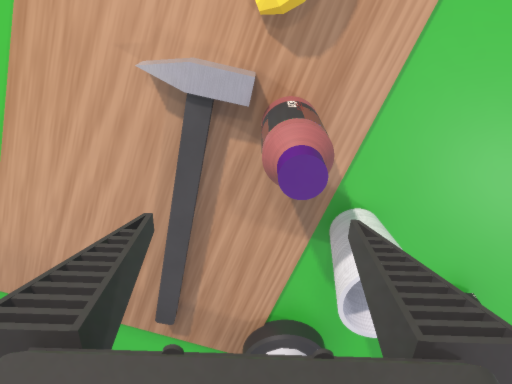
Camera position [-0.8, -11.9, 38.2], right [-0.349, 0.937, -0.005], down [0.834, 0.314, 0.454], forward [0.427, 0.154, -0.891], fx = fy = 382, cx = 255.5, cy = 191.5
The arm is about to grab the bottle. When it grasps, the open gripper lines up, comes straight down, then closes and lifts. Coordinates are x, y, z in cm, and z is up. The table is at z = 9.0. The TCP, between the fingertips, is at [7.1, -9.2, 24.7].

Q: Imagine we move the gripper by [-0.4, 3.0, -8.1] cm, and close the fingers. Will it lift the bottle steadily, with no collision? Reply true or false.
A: true

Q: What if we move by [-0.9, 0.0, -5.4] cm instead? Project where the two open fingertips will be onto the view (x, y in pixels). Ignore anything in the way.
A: [182, 154] and [335, 160]
